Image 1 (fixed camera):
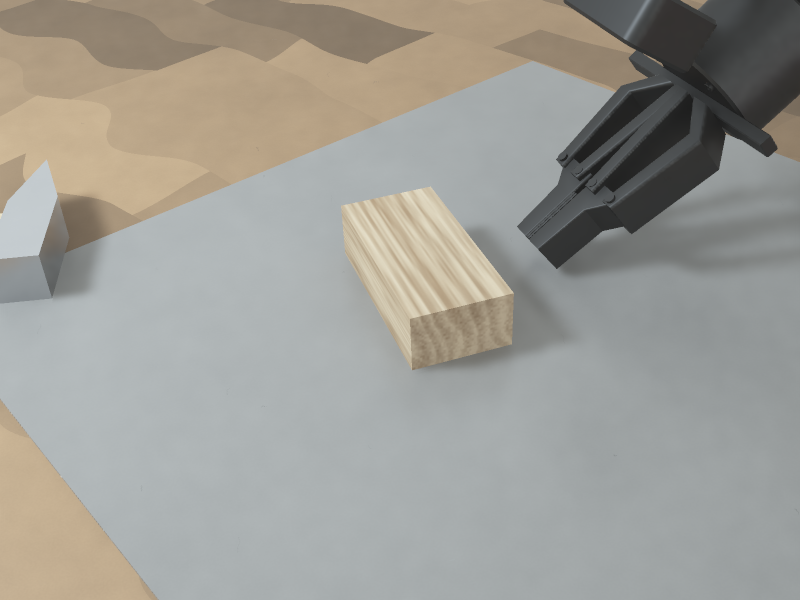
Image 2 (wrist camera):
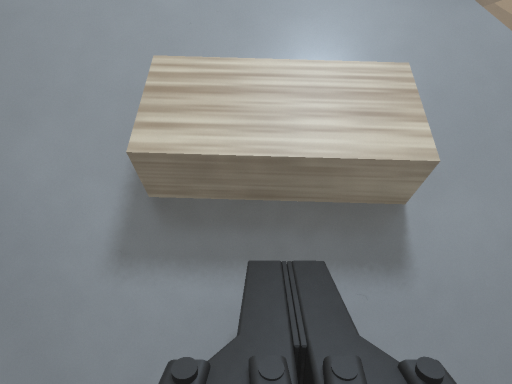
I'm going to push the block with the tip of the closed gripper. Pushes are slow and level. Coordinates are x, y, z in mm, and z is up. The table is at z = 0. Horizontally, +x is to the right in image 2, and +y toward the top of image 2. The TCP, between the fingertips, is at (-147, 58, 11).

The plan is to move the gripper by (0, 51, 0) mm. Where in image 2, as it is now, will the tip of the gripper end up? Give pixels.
(278, 148)

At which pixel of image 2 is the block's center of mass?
(279, 129)

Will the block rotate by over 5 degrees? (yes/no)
no
